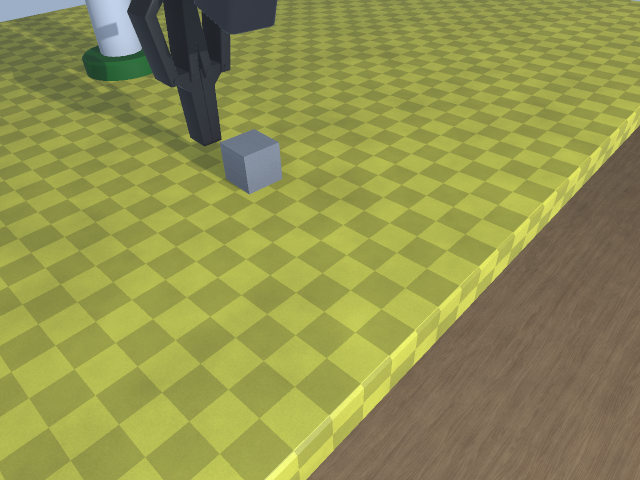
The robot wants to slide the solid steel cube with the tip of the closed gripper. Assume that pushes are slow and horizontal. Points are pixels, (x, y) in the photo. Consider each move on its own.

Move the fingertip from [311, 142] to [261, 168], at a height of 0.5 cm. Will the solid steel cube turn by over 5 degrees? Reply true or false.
false

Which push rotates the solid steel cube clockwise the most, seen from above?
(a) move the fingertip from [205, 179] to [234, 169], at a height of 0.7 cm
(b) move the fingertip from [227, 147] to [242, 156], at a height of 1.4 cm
(a)

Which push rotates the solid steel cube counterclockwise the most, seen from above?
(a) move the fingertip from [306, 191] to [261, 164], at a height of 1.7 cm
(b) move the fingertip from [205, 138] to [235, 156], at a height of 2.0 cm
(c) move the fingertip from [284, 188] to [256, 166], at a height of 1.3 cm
(b)

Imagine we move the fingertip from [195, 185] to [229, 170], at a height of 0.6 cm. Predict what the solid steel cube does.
It slides, and turns clockwise by about 10° (seen from above).
